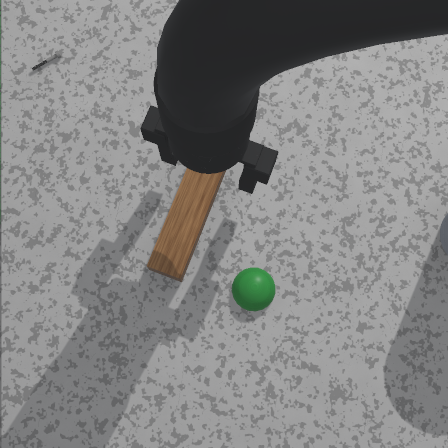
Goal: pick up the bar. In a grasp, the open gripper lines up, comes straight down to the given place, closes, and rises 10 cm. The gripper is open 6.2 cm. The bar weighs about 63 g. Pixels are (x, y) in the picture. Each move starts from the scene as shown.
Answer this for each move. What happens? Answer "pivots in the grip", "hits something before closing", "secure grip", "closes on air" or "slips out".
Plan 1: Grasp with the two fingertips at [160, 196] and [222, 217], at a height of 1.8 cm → secure grip
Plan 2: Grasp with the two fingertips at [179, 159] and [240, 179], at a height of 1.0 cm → secure grip
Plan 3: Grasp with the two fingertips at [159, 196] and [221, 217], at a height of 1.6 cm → secure grip
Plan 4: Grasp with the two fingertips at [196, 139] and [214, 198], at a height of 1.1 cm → hits something before closing
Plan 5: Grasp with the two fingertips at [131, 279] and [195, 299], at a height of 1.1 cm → closes on air
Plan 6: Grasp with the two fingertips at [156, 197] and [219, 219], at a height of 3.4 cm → closes on air
